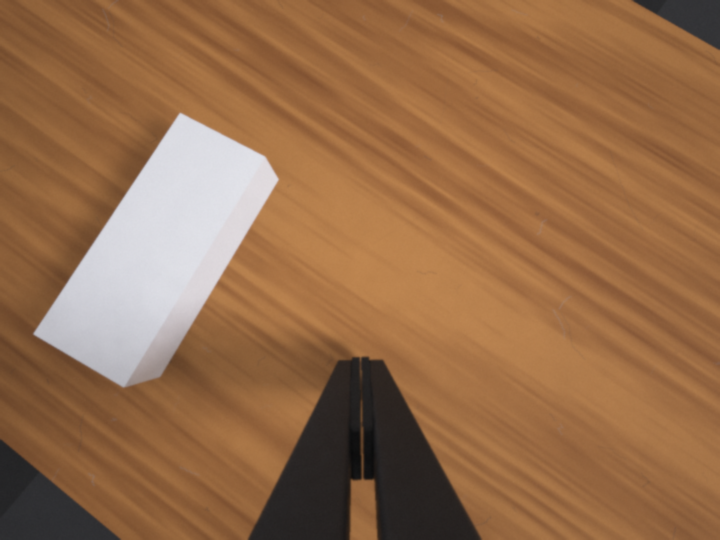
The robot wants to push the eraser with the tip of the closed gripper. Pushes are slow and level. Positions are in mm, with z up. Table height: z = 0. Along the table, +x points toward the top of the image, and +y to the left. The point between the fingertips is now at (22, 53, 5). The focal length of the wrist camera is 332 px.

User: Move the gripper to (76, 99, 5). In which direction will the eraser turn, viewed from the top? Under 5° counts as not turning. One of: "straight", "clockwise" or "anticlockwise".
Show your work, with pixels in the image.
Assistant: The push goes from (360, 377) to (185, 164).
In the image, it goes mostly up.
The center of mass is at (169, 248). Projected to the push's height, it's at (174, 249).
The push's line passes right of the center of mass.
Pushing up, right of the center of mass, turns it counterclockwise.
Answer: anticlockwise
